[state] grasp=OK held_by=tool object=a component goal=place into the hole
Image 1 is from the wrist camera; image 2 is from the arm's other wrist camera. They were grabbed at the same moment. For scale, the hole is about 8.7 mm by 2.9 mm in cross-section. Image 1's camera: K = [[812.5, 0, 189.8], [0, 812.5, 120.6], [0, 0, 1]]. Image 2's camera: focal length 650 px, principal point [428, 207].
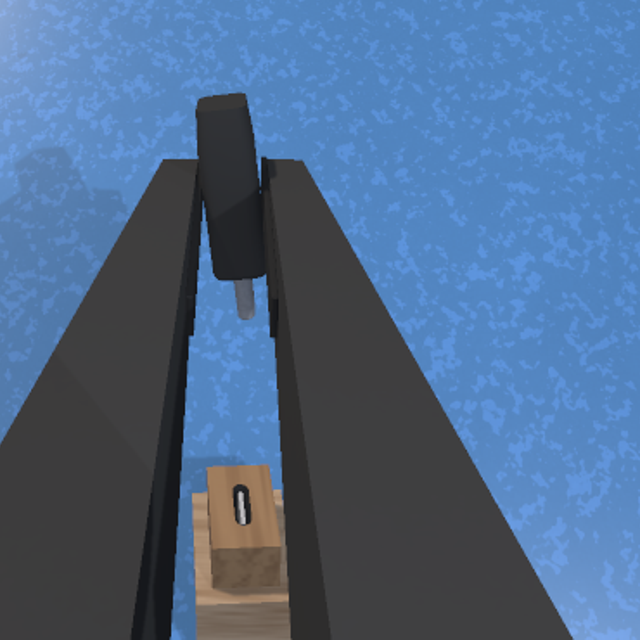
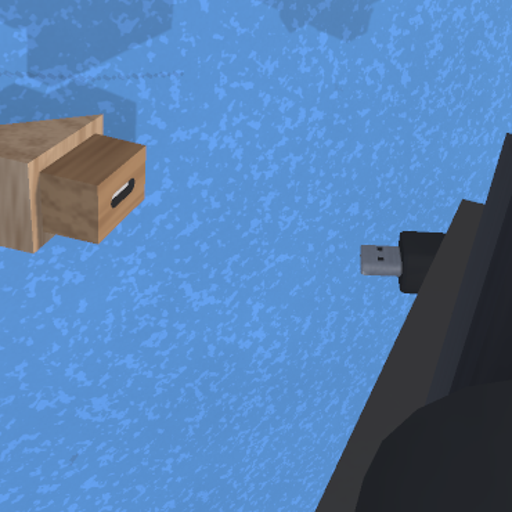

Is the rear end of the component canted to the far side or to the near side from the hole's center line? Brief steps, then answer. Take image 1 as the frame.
If it were straight, the component would be seen about 54° from end-on
It's seen about 63° from end-on
Its rear end leans 63 - 54 = 9° to the far side, so its tip points to the near side
So: Far side
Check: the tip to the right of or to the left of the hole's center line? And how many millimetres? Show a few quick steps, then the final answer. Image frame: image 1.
Tip at [246, 307], hole at [242, 504]
Gap along the axis ≈ 43.7 mm
Pushed straight in, it lands at [244, 519]
Its miss has a component of 2.2 px right
Scale that way ≈ 5.82 px/mm
Offset = 2.2 / 5.82 = 0.4 mm
So: 0.4 mm right
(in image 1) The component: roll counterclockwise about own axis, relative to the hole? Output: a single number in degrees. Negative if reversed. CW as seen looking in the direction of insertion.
-5
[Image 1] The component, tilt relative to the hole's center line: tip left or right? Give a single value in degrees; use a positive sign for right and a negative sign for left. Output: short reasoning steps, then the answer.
Tip at [246, 307]
30 mm back along its center line: [222, 113]
If it were straight, that would be at [248, 123]
The difference has a component of 26.8 px left
At about 7.26 px/mm, that's 26.8 / 7.26 = 3.7 mm
Its rear end leans asin(3.7 / 30) = 7° that way, so its tip points right
So: +7
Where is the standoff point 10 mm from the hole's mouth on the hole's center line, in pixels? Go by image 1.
[242, 461]
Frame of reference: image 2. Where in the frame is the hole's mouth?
[123, 192]
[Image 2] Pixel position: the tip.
[360, 259]
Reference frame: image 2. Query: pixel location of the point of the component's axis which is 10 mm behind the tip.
[416, 261]
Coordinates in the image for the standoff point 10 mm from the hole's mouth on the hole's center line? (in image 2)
[179, 206]
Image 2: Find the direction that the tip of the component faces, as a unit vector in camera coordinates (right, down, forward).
[-0.99, -0.06, -0.15]
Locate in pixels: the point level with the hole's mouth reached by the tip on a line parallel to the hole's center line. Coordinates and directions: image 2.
[114, 201]
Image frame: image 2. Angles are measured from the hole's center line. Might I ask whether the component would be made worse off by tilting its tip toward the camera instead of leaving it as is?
Yes
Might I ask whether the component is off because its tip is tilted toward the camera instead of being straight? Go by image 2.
Yes
